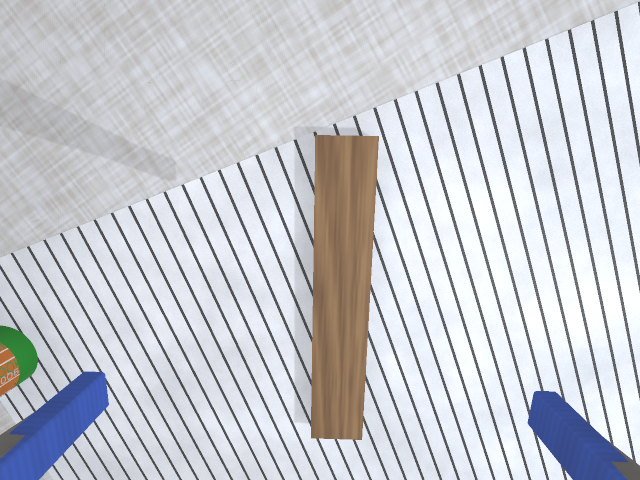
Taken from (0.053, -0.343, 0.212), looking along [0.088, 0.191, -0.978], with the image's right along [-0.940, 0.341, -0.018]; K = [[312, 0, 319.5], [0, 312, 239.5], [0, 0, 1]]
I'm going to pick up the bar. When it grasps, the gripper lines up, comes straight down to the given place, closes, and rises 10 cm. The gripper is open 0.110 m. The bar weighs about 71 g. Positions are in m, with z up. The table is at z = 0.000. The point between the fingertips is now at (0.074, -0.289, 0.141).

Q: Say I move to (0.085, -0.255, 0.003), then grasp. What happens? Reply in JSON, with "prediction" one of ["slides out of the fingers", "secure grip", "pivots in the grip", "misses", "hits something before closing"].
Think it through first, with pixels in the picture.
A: Open fingertips: (249, 303) and (402, 309)
Their height above the table: 0.003 m
Way in: clear.
The fingers overlap it by 0.011 m from their tips.
Width at the pads: 0.038 m
Once gripped, the pads press on it head-on.
Weight: about 71 g
Center of mass: (340, 299), 0.007 m horizontally from the middle of where it's gripped
The pads can hold that.
Answer: {"prediction": "secure grip"}
